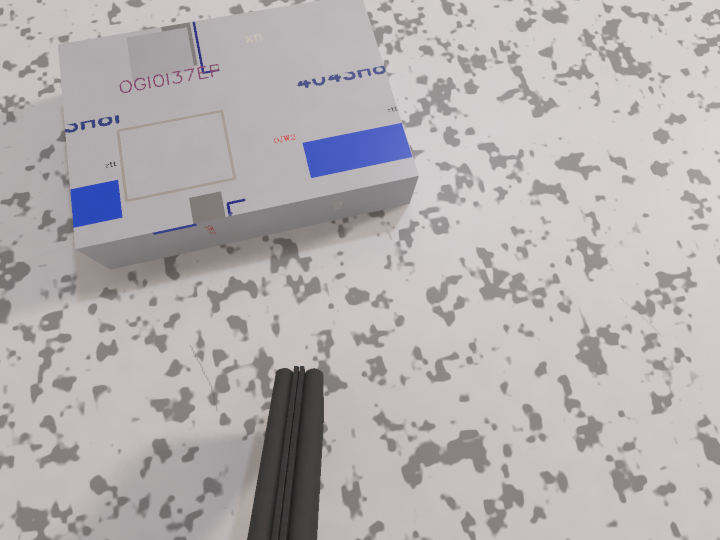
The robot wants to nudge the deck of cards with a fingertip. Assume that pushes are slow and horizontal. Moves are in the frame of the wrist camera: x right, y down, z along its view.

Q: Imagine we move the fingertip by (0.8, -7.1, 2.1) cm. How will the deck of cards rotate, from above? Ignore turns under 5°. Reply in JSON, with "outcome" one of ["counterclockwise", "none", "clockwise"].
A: {"outcome": "counterclockwise"}
